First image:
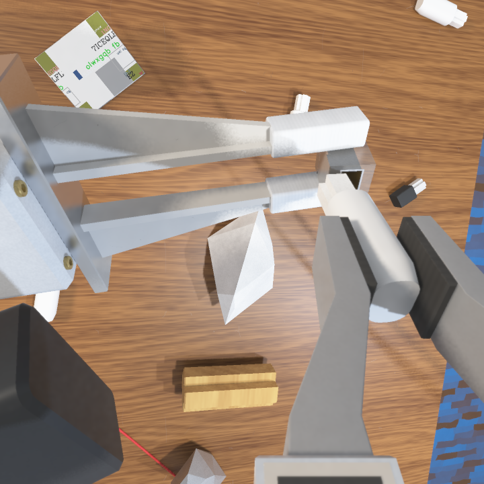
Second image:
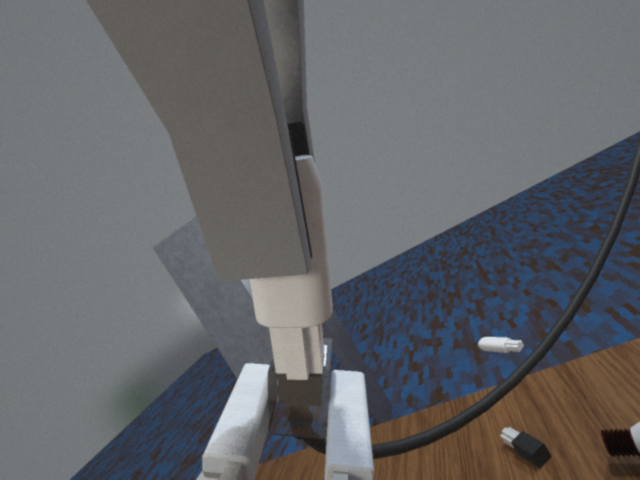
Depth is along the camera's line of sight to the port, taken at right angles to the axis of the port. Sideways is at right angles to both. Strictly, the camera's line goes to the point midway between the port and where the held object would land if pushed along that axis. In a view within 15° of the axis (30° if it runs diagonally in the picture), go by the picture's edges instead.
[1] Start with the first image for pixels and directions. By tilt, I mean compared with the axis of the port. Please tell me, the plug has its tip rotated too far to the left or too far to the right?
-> Too far to the left.
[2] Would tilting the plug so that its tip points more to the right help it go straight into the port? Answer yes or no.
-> yes
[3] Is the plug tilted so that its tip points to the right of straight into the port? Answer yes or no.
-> no
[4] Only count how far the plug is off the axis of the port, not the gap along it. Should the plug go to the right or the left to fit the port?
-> It should go to the right.
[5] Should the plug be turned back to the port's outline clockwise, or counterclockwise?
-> counterclockwise
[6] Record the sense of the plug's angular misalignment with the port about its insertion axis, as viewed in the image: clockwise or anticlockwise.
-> clockwise
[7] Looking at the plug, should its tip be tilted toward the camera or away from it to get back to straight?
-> toward
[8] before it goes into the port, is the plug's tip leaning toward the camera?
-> no
